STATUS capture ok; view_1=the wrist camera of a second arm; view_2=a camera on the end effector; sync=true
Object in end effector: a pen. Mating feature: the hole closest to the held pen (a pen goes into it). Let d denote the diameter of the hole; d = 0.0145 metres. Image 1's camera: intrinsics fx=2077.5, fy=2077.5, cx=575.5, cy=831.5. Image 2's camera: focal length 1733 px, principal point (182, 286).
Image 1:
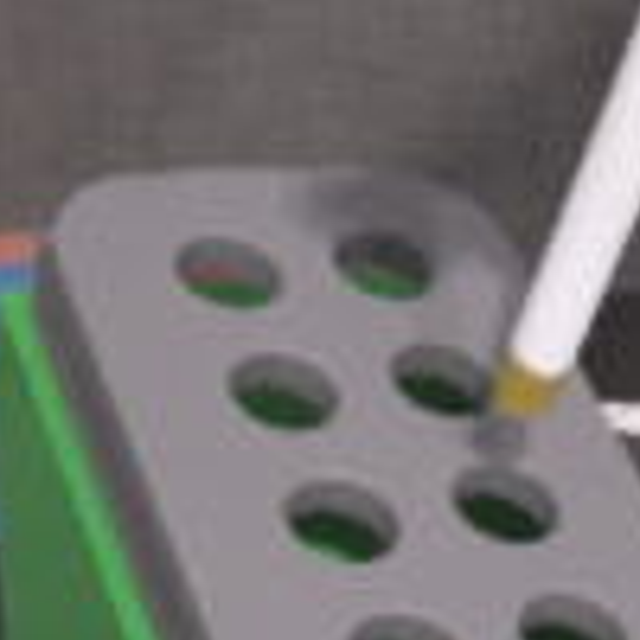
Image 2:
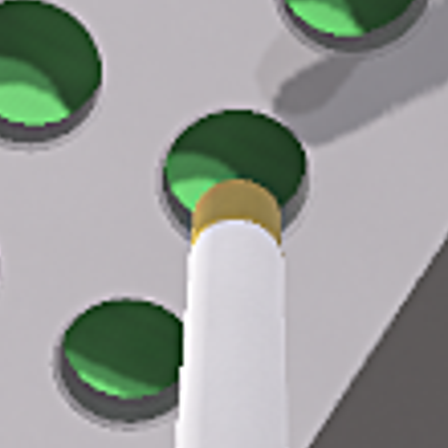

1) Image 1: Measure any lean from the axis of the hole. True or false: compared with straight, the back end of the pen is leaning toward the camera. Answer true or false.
true
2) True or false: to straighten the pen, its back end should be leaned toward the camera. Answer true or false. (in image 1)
false
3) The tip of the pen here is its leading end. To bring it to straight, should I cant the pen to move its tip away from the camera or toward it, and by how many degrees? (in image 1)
Tip toward the camera, 2°
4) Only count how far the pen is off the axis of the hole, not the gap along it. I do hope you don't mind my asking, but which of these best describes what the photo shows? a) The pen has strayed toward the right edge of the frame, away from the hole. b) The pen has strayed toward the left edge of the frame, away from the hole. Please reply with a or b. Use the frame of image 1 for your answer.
b
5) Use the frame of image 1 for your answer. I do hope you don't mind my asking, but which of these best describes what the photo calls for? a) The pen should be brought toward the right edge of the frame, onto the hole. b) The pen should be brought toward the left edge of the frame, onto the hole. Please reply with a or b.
a
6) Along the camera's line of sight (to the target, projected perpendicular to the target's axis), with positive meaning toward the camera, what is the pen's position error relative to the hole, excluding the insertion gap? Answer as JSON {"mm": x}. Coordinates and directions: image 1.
{"mm": -1.0}
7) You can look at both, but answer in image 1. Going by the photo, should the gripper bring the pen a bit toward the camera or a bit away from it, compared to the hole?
A bit toward the camera, 1.0 mm.
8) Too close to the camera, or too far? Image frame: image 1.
Too far.
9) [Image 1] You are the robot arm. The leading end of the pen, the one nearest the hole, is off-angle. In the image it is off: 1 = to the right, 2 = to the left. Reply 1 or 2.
2
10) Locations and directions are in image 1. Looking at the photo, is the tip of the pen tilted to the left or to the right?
To the left.
